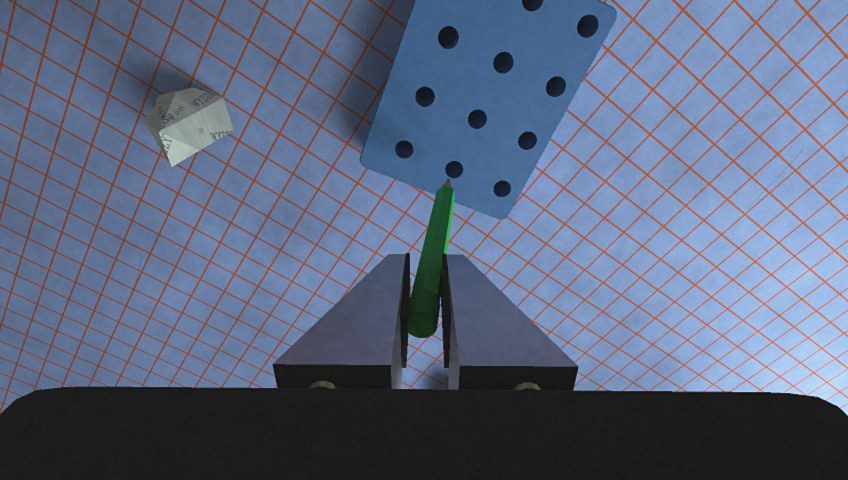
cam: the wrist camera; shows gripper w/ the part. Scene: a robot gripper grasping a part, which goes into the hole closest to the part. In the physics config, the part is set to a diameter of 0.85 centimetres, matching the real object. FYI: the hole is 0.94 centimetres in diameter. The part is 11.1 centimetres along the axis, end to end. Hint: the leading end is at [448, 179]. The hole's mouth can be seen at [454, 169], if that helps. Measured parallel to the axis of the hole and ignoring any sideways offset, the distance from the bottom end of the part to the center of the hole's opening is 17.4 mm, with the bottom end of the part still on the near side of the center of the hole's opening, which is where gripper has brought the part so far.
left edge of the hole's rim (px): [445, 171]
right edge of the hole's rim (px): [463, 168]
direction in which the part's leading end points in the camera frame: [0.11, -0.46, 0.88]
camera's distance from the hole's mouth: 22.6 cm
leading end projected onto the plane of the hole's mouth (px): [447, 168]
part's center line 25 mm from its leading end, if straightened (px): [451, 199]
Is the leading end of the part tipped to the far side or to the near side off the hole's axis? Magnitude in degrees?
1° to the far side
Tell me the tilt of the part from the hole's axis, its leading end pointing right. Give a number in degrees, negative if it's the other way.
6
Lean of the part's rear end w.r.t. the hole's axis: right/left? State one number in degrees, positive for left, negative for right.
6
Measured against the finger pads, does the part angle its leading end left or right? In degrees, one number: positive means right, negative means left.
6
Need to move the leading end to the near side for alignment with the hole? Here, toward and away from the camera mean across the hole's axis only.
no
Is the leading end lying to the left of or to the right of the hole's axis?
left
